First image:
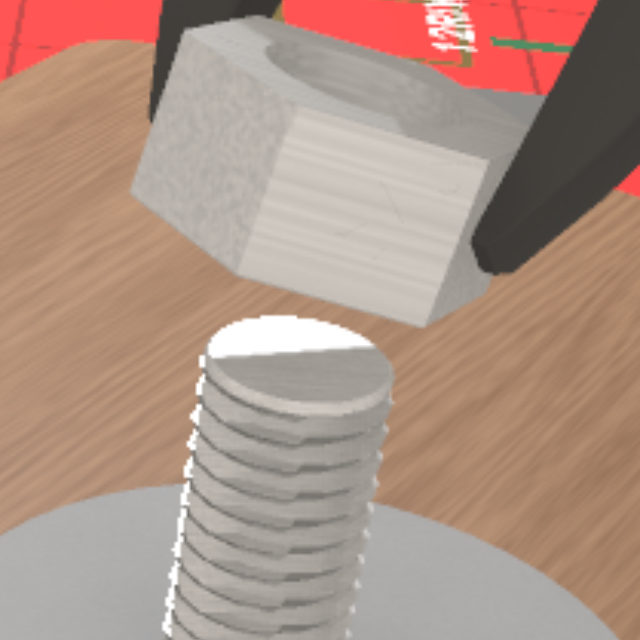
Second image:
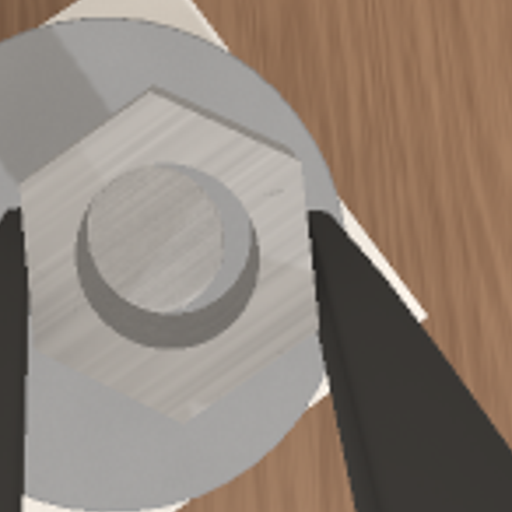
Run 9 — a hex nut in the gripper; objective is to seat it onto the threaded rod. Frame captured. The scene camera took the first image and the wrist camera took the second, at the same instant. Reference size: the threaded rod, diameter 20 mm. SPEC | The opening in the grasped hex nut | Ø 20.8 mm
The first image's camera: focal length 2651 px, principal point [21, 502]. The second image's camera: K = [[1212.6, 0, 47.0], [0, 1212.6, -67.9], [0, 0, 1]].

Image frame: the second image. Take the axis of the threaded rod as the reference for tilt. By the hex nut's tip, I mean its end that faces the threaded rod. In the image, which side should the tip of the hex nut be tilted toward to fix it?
Left

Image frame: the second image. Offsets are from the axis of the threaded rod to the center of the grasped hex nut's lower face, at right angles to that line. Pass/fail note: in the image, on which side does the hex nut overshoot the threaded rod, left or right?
Right

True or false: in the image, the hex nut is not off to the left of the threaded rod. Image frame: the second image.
True

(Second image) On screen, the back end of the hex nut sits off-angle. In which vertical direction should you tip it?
Up

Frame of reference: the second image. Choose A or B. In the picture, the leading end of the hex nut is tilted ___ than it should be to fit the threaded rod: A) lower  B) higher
B

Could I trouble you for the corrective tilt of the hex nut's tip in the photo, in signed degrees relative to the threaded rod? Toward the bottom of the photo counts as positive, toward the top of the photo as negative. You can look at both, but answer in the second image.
+12°
